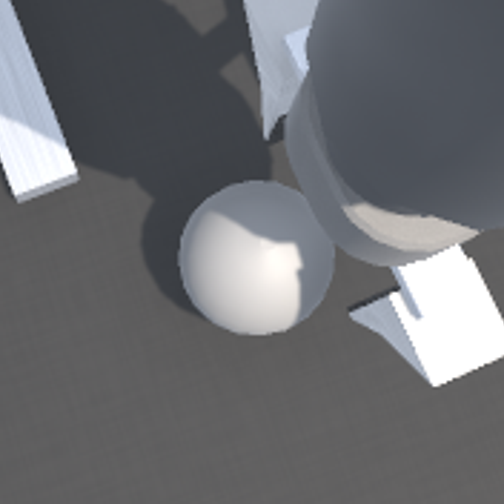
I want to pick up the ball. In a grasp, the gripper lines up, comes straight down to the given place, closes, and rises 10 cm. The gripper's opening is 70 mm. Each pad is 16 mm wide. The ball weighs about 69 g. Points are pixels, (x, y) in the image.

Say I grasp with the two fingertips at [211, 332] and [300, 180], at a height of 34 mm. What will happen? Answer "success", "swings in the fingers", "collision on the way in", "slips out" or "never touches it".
success
